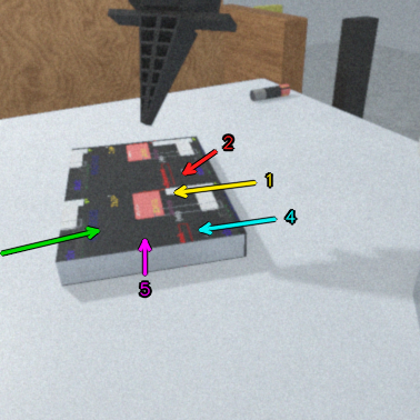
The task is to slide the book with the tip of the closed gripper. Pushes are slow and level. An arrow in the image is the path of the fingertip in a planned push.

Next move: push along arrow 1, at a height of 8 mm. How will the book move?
It slides along with almost no turn.
